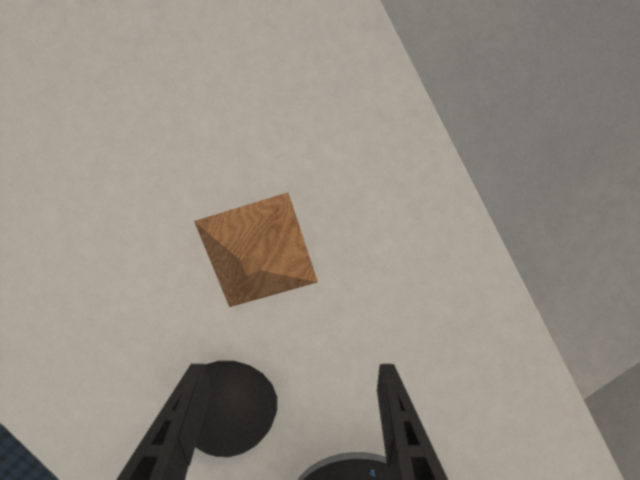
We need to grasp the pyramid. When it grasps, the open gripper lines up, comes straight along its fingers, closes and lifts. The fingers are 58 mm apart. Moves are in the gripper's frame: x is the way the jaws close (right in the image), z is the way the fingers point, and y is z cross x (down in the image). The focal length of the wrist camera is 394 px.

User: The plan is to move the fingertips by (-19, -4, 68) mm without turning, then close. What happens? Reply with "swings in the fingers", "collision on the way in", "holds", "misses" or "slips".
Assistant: slips

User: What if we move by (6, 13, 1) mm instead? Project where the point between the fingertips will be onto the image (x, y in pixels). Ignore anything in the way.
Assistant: (310, 399)

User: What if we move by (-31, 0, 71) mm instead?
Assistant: (238, 258)

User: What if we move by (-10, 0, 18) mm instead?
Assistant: (269, 338)
